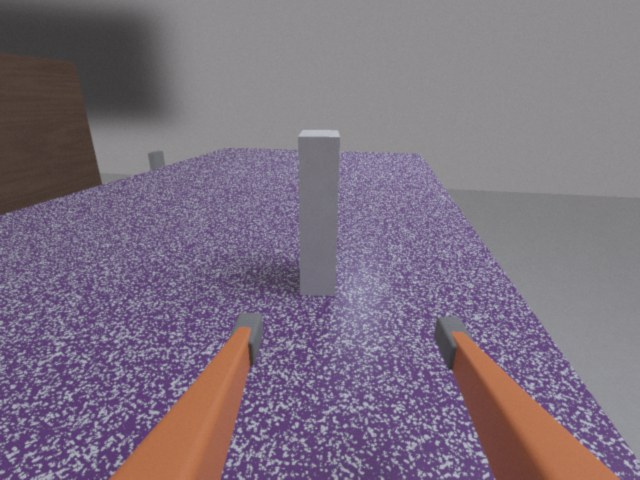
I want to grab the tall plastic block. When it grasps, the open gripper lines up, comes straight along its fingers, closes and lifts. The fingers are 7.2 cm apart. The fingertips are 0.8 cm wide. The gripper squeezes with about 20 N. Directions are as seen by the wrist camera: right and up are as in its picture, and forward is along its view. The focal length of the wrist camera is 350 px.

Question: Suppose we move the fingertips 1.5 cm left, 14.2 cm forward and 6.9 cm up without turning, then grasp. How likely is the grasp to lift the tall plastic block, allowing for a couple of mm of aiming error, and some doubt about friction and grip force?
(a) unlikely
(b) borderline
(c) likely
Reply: c

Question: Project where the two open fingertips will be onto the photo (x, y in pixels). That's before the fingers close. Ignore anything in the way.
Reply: [273, 199] and [360, 200]

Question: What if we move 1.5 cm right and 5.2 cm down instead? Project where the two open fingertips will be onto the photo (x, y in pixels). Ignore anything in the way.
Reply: [299, 447] and [471, 452]

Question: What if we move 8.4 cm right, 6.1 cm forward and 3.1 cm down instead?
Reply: [420, 350] and [541, 353]

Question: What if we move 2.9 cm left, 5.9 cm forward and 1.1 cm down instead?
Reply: [230, 318] and [352, 320]
